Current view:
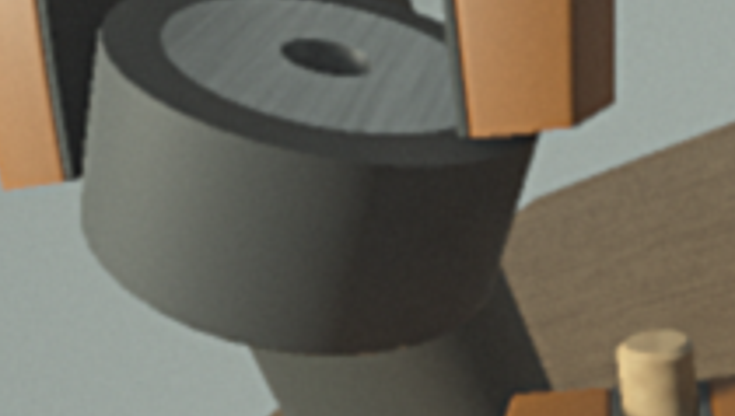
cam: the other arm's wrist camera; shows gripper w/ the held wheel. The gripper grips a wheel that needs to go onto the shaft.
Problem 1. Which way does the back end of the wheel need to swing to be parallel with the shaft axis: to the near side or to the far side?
far side

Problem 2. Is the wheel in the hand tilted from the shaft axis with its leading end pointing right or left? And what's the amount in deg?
left, 21 degrees

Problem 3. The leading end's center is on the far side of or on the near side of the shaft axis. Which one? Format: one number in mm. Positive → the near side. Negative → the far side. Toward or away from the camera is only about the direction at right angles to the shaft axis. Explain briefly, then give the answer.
Leading end at (289, 234), shaft at (654, 341)
Gap along the axis ≈ 7.5 mm
Pushed straight on, it lands at (305, 319)
Its miss has a component of 76.1 px to the far side
Scale that way ≈ 4.26 px/mm
Offset = 76.1 / 4.26 = 17.9 mm
So: -17.9

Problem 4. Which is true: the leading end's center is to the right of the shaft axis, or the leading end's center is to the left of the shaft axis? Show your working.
Leading end at (289, 234), shaft at (654, 341)
Gap along the axis ≈ 7.5 mm
Pushed straight on, it lands at (305, 319)
Its miss has a component of 341.8 px left
Scale that way ≈ 12.83 px/mm
Offset = 341.8 / 12.83 = 26.6 mm
So: left

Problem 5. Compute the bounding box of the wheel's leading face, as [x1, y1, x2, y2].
[79, 138, 492, 363]

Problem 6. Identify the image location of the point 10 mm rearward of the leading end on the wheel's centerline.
(311, 126)

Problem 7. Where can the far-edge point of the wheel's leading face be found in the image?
(315, 147)

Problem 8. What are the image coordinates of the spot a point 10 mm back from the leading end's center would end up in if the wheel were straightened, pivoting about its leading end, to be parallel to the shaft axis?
(269, 116)
